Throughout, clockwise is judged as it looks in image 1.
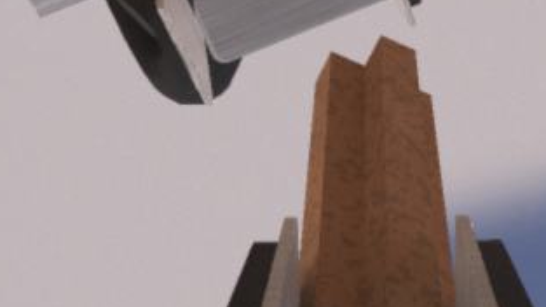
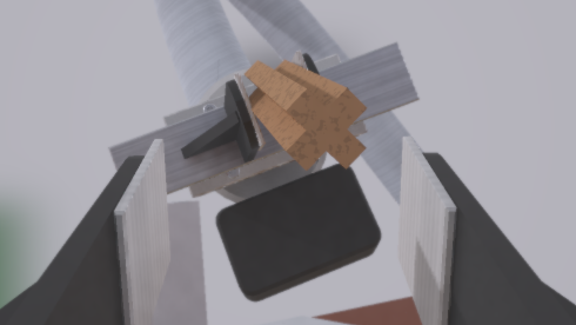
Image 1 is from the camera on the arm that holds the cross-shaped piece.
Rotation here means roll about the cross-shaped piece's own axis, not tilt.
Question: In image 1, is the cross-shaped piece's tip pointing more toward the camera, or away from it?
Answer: Away
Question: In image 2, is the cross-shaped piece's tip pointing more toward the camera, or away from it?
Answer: Toward
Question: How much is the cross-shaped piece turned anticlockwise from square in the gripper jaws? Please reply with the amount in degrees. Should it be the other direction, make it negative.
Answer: -26
